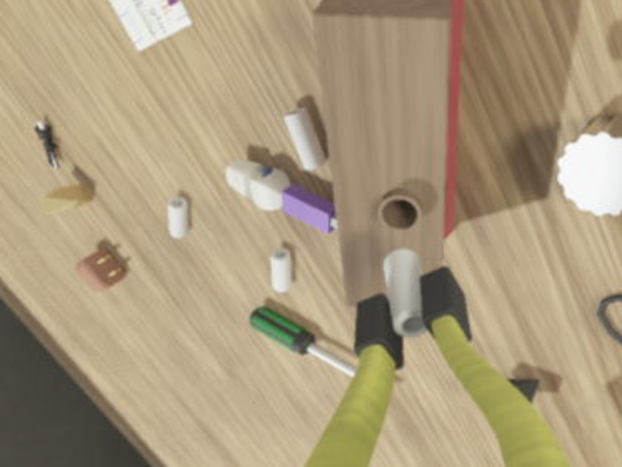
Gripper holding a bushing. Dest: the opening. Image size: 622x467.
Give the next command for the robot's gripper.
Swing the bushing's tail end 11 deg to the left, pivoting on its tip. Move the bushing 2.7 mm to the left and 4.1 mm toward the viewer. Then push it straight in.
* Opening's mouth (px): (399, 214)
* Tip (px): (401, 263)
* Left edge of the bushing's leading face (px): (384, 263)
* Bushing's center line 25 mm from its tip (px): (412, 319)
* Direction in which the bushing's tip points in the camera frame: [-0.18, -0.67, 0.72]
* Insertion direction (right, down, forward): [0.01, -0.65, 0.76]
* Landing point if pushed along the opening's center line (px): (406, 225)
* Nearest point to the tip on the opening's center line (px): (394, 252)
